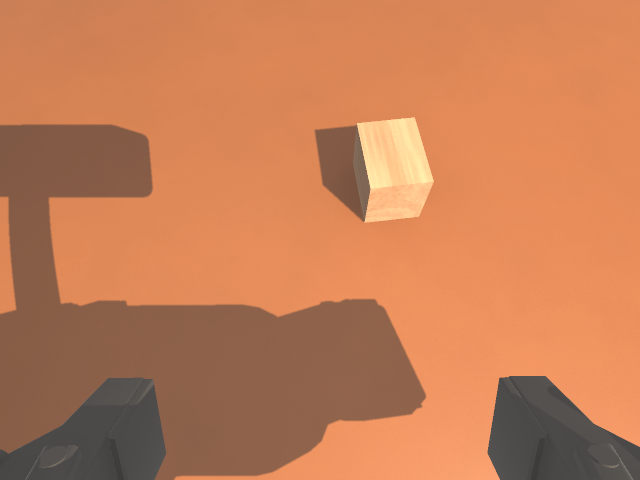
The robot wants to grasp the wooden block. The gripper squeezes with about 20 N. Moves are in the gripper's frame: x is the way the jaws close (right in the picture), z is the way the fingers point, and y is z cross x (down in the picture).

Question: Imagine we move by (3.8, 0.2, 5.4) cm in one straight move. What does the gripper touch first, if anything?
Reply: The table

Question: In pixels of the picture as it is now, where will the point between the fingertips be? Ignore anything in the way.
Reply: (423, 314)

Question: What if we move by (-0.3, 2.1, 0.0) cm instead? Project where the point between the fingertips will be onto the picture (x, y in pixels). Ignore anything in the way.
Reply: (315, 478)

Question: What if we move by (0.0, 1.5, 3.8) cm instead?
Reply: (325, 370)

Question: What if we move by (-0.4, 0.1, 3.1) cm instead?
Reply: (312, 348)

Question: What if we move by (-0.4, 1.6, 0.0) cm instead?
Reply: (311, 465)

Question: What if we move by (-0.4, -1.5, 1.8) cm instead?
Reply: (311, 326)

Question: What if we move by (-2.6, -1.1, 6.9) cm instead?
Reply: (260, 270)

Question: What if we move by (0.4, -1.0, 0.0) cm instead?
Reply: (340, 384)
